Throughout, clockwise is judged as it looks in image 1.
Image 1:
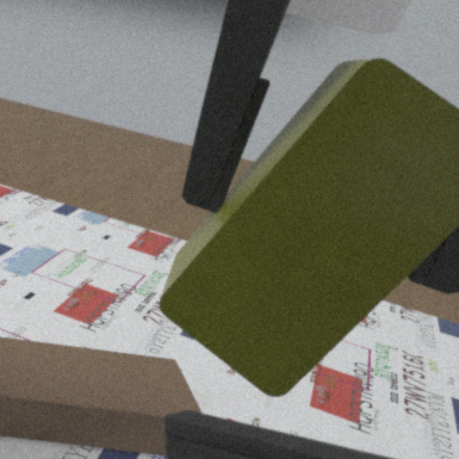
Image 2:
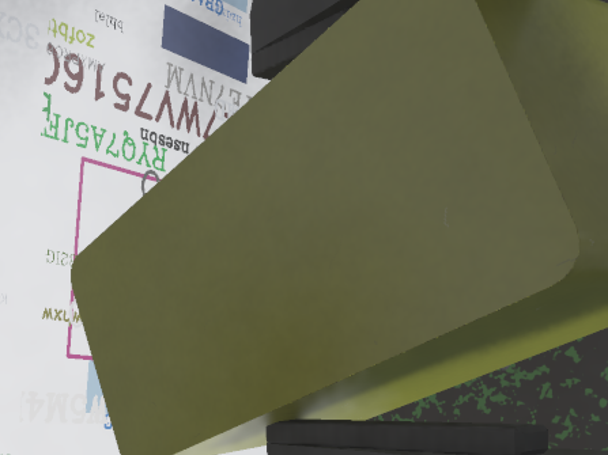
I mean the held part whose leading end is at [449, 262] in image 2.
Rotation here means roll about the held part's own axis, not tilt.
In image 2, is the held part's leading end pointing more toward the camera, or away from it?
Away

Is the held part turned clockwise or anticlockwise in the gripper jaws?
Clockwise
